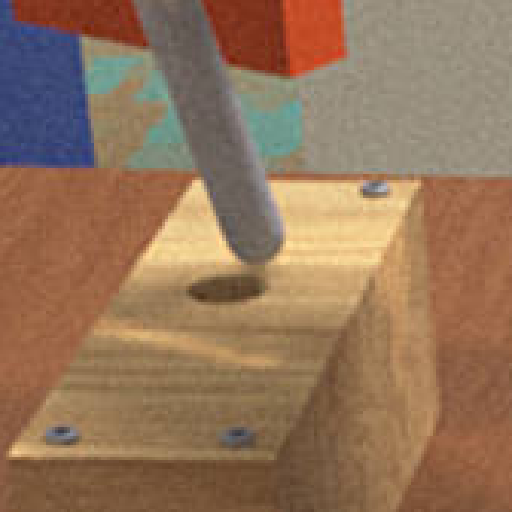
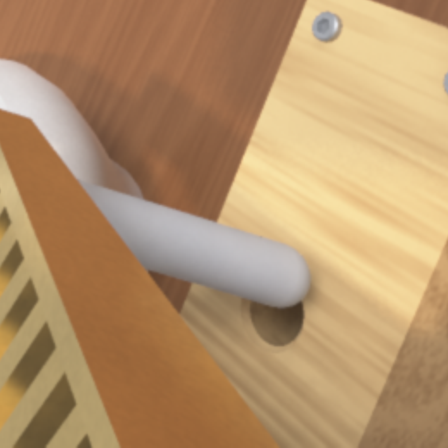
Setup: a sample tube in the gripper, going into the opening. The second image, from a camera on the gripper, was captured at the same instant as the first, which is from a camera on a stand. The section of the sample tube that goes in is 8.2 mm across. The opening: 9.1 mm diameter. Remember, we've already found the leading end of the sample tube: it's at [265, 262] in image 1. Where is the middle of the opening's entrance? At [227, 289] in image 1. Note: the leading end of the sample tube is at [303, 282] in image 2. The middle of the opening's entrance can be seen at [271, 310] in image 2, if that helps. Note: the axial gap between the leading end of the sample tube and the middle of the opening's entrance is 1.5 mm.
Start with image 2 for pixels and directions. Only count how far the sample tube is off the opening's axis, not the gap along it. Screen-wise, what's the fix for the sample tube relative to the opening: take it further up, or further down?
Take it further down on the screen.

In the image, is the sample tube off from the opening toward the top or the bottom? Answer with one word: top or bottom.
top

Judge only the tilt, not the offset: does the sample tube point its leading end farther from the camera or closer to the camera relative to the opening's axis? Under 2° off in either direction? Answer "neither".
closer

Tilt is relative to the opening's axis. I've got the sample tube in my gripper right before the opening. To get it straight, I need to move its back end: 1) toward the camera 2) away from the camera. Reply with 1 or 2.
1

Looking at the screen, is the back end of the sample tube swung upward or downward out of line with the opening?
upward

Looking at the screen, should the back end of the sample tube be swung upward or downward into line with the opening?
downward

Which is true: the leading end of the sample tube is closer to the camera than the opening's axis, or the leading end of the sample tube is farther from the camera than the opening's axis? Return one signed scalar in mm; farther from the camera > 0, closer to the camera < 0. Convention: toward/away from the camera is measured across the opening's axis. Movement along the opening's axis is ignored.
-6.3
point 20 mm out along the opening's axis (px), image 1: [211, 141]
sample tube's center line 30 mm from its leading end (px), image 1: [184, 46]
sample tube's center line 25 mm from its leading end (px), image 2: [134, 231]
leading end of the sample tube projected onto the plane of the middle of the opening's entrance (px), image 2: [311, 283]
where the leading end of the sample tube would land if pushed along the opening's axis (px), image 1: [266, 273]
